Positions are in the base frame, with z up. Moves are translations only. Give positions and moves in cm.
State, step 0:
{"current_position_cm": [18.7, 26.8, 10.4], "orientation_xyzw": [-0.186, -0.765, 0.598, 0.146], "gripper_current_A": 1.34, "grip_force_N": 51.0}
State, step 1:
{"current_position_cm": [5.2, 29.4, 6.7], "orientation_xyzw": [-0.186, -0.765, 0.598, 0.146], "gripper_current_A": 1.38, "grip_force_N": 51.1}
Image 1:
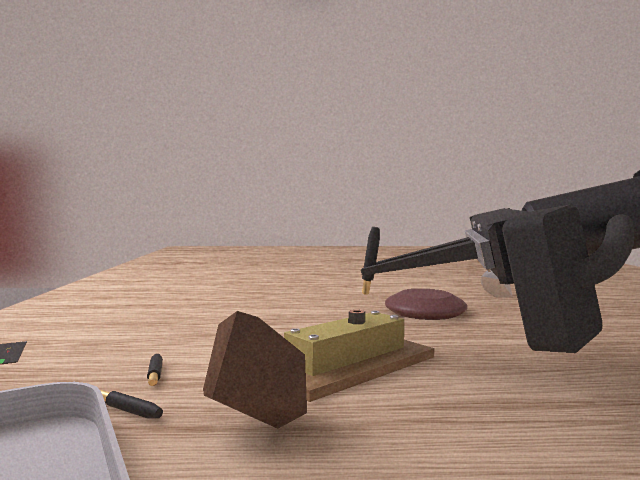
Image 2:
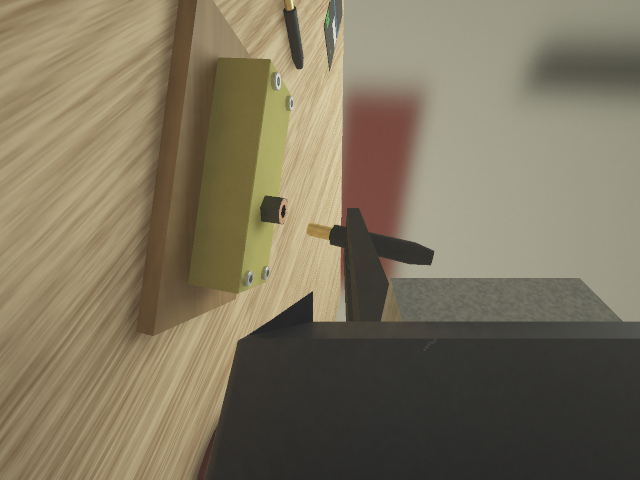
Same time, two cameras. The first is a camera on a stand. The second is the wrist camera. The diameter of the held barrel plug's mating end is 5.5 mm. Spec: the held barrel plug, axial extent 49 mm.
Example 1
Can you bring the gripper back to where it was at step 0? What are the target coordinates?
[18.7, 26.8, 10.4]
